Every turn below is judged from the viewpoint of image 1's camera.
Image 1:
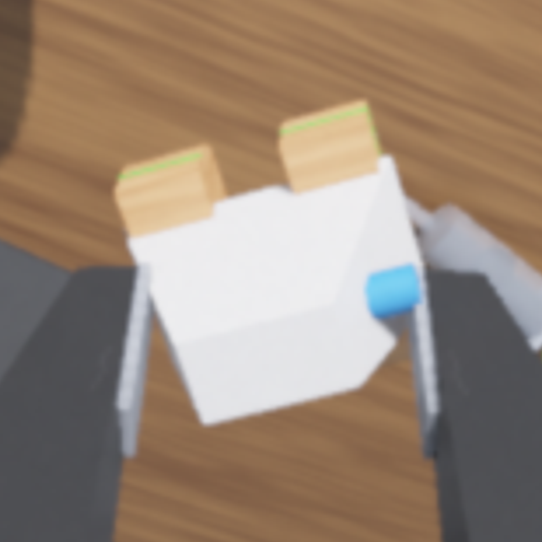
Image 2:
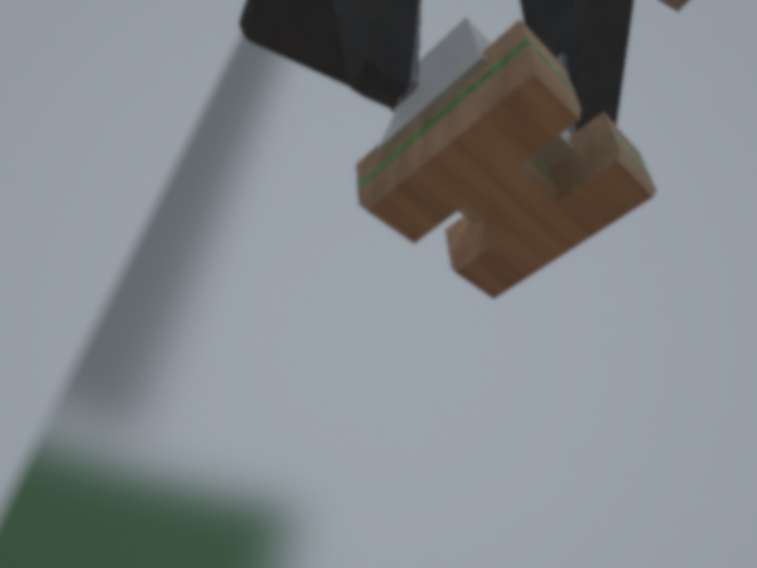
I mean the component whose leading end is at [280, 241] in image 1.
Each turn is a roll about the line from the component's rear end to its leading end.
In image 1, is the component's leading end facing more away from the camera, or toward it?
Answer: Away
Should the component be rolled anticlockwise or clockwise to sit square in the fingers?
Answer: Clockwise
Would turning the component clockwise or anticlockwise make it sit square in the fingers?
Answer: Clockwise
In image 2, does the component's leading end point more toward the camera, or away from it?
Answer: Toward
